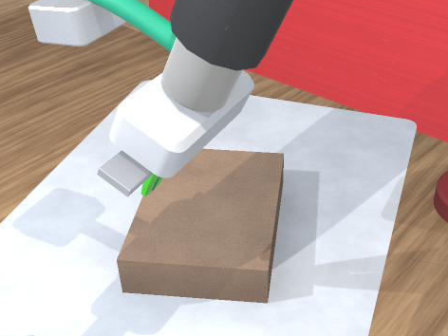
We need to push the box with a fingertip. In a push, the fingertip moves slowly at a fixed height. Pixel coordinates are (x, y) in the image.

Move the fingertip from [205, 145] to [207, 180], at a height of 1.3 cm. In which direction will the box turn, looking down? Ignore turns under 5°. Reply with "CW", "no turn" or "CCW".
no turn

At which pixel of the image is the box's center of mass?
[210, 216]
